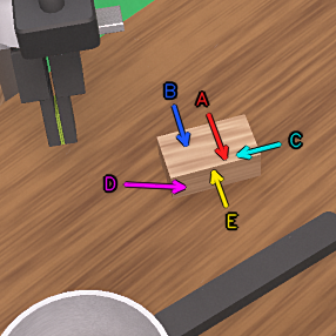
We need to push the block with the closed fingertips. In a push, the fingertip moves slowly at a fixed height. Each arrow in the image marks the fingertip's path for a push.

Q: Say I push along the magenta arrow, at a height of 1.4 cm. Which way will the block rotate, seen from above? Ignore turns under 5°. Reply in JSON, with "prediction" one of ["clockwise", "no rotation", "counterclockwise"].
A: {"prediction": "counterclockwise"}
